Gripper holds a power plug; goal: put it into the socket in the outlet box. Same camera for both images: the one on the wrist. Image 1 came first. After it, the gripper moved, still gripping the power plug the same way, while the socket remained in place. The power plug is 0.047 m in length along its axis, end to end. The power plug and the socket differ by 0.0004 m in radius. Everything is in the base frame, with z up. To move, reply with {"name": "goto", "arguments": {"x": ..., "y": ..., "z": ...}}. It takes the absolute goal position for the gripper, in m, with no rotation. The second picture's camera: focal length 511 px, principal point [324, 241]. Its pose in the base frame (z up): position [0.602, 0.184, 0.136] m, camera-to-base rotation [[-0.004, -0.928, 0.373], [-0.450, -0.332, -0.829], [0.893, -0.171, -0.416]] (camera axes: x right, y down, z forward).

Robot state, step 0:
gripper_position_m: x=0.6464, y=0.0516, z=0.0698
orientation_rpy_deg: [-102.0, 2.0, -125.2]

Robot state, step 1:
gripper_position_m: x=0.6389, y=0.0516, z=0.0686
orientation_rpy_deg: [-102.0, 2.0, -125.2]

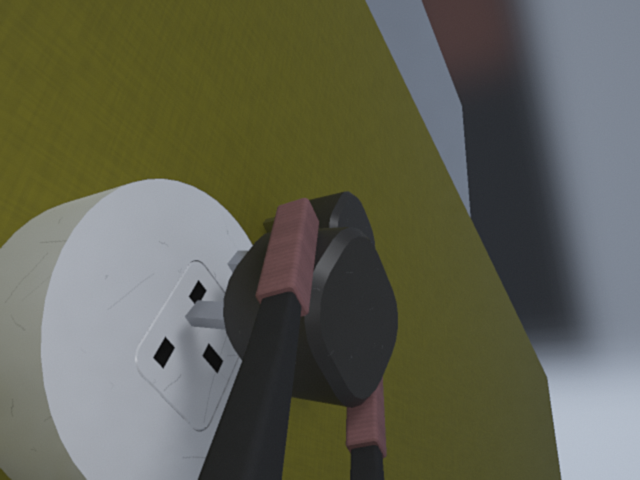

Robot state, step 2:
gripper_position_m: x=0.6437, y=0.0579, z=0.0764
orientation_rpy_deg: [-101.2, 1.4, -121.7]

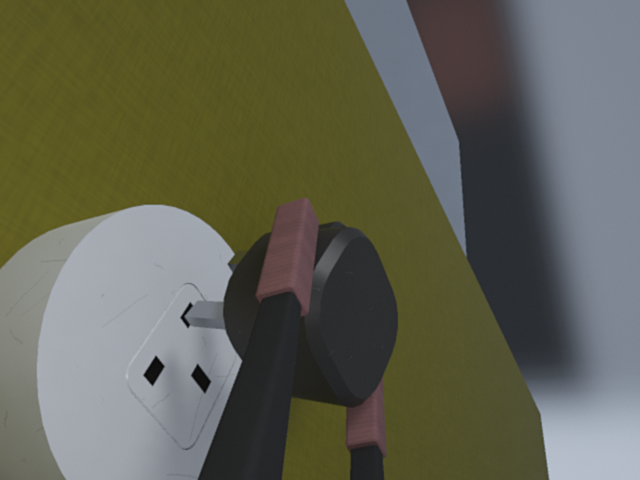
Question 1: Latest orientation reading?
[-101.2, 1.4, -121.7]

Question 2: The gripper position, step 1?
x=0.6389, y=0.0516, z=0.0686

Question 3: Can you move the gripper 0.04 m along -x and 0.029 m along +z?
{"name": "goto", "arguments": {"x": 0.6037, "y": 0.0579, "z": 0.1054}}
